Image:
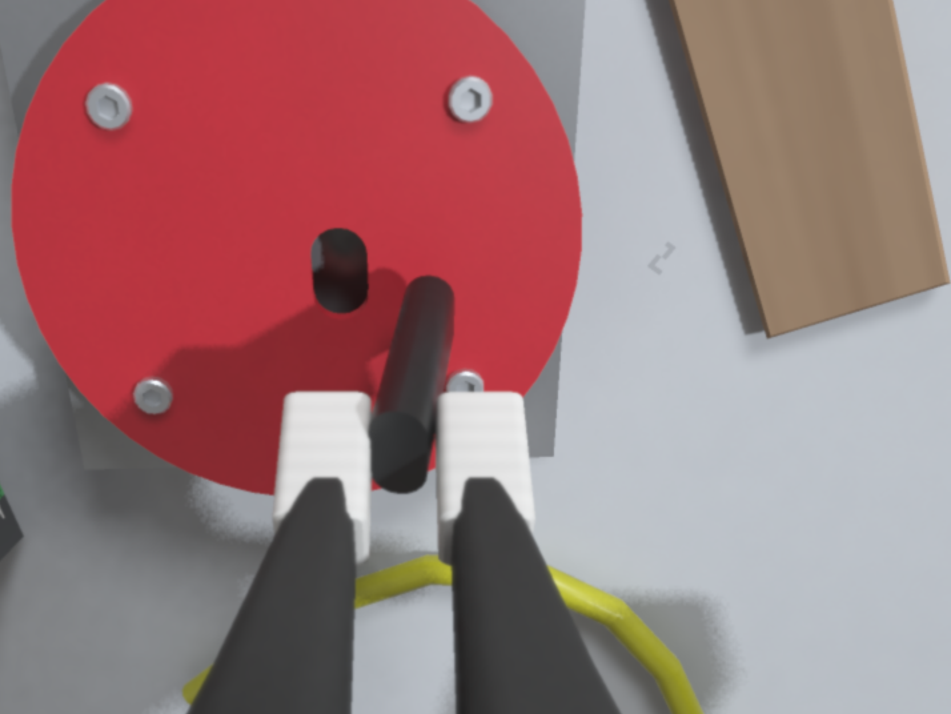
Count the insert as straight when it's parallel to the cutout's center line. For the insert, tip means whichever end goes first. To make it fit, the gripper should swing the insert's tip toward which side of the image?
Left

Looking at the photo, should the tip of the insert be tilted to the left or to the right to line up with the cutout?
To the left.

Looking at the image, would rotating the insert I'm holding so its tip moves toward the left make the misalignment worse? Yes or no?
No

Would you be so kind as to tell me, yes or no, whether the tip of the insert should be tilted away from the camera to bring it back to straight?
Yes

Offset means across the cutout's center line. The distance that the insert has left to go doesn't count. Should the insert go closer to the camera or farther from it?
Closer

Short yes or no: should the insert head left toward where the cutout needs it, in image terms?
Yes

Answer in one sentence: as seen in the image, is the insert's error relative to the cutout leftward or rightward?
Its error is rightward.

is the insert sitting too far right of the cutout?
yes
